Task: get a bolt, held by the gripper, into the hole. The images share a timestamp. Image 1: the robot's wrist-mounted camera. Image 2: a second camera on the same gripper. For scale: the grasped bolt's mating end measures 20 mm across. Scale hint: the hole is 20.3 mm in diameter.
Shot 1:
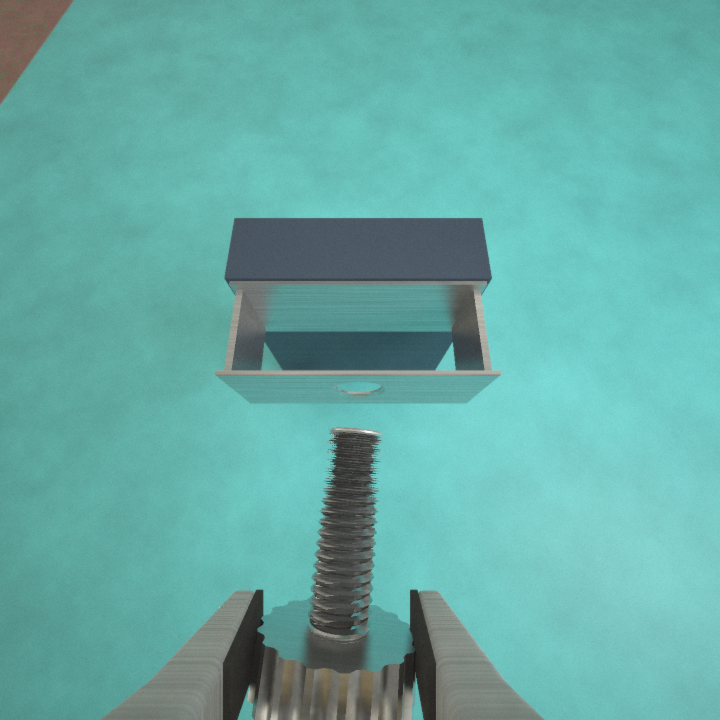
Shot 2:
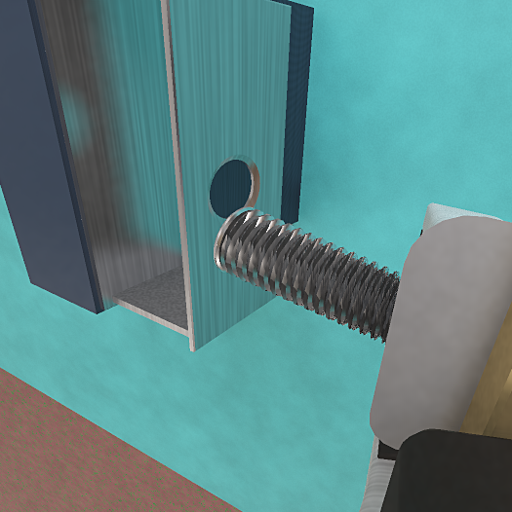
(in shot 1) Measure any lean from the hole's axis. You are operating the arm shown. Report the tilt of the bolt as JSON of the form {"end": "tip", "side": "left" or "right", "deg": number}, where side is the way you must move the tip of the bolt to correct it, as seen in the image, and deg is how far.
{"end": "tip", "side": "left", "deg": 5.2}

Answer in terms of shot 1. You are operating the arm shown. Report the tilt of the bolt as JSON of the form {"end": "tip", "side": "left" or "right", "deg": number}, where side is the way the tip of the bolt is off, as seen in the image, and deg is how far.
{"end": "tip", "side": "right", "deg": 5.2}

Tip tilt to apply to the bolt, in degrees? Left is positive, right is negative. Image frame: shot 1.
+5.2°

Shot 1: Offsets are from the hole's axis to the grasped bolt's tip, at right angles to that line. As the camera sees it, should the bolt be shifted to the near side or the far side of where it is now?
the far side

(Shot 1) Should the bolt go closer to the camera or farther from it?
Farther

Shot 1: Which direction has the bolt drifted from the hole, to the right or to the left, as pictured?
It has drifted to the left.

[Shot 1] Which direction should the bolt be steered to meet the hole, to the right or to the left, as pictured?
It should be steered to the right.

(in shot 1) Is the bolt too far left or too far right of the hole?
left

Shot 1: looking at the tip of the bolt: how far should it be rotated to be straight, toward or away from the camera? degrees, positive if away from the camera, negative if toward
+4.0°

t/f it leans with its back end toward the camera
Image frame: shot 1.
false

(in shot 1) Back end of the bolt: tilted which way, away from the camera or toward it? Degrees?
Away from the camera, 4.0°
